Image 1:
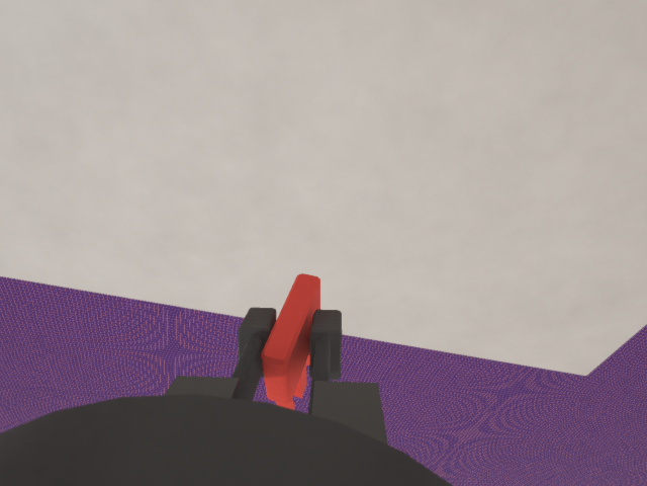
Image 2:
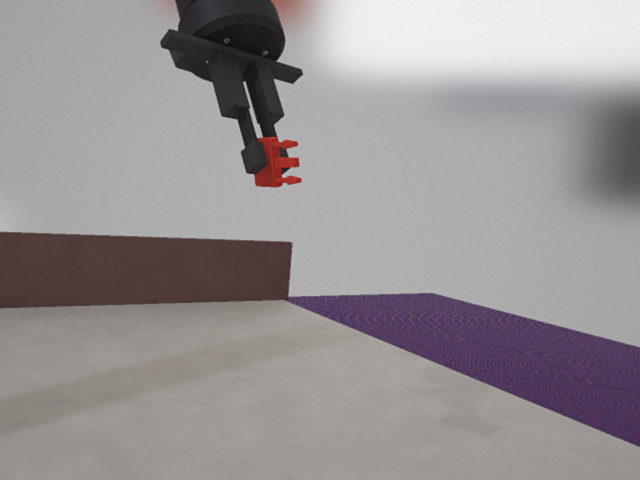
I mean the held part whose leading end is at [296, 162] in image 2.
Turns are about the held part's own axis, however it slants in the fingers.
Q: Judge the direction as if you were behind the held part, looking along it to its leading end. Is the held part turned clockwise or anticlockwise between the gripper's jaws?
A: clockwise
